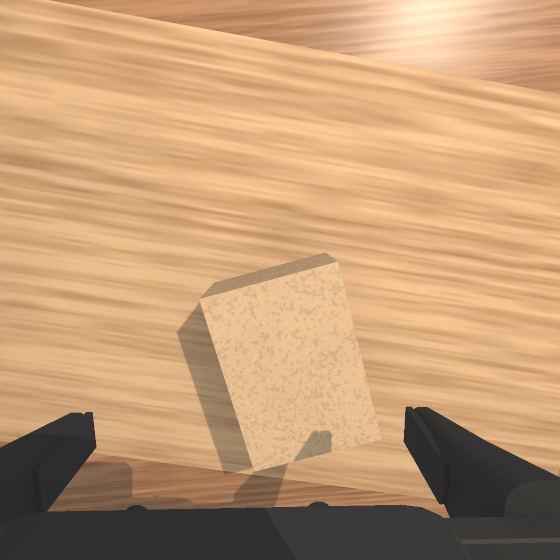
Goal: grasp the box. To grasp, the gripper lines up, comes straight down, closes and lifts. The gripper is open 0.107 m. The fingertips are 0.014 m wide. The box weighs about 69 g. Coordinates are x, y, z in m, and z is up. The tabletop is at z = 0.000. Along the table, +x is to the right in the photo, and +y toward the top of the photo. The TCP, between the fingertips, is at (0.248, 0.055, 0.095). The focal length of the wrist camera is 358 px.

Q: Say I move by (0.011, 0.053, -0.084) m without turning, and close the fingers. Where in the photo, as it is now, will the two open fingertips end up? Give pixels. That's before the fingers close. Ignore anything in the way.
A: (182, 251) and (376, 249)

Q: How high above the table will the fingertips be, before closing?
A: 0.011 m

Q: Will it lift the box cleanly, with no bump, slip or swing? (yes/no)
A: no
